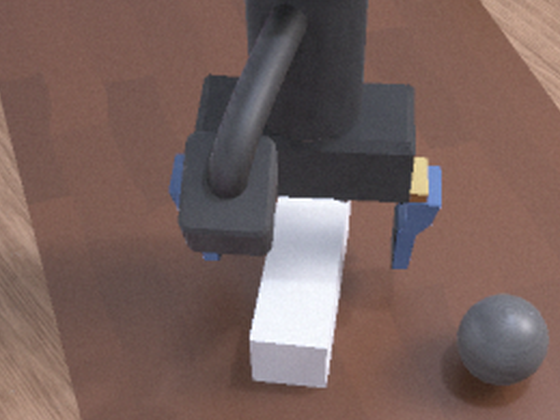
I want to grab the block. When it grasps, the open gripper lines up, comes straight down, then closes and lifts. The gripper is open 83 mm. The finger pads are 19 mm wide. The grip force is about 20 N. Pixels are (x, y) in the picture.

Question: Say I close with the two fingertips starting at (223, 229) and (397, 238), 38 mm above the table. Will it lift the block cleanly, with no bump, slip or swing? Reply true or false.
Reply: false
